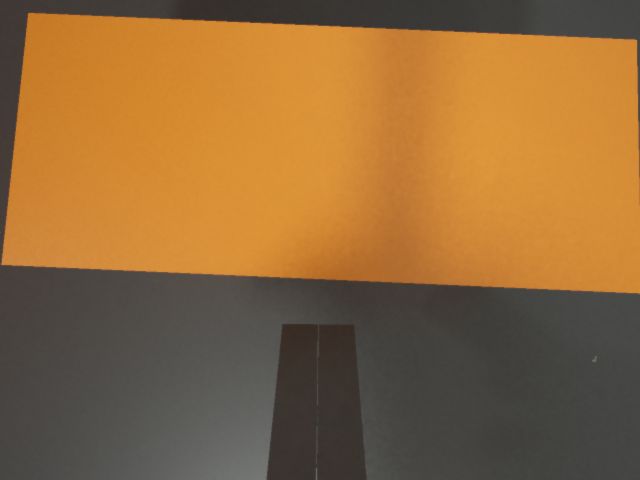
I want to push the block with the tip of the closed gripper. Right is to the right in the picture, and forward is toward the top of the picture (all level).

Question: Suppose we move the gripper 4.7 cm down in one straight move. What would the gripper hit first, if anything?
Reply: Nothing

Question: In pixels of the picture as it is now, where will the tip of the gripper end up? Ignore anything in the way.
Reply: (318, 320)

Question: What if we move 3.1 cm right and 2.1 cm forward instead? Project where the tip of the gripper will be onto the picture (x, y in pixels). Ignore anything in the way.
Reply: (421, 264)

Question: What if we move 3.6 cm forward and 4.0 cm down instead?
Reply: (318, 229)

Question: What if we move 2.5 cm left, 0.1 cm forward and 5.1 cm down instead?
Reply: (257, 316)

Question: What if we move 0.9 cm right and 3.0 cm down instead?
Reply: (341, 324)
